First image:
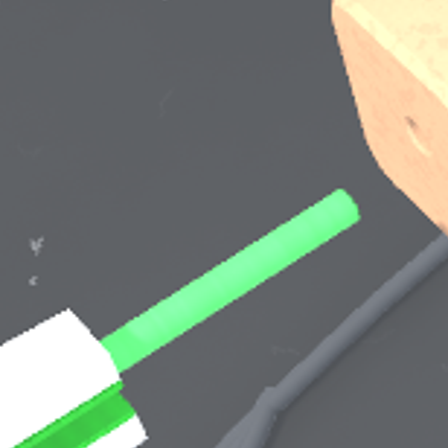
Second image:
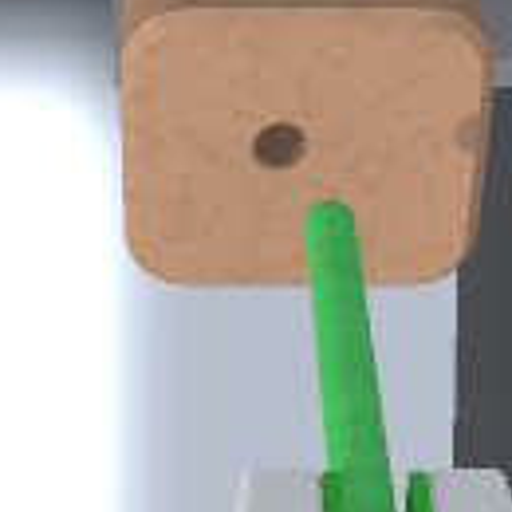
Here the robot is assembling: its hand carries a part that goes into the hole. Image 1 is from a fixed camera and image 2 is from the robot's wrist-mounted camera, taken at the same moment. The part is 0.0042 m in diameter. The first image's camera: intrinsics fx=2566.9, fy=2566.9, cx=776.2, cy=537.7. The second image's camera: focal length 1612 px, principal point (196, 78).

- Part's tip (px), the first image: (350, 203)
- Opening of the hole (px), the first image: (417, 136)
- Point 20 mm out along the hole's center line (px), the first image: (279, 224)
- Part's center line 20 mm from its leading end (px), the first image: (210, 293)
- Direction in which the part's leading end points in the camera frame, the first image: [0.76, -0.56, 0.32]
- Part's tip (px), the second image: (329, 218)
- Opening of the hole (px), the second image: (282, 148)
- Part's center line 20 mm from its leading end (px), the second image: (348, 382)
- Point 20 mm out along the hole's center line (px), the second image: (293, 291)
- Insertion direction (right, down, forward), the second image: [0.00, -0.52, 0.86]
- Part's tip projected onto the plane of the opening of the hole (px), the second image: (320, 146)
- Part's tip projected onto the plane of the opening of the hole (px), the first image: (424, 157)
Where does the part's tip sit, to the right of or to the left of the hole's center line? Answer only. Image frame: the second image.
Right
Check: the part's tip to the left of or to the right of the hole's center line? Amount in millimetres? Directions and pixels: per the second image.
3.4 mm right
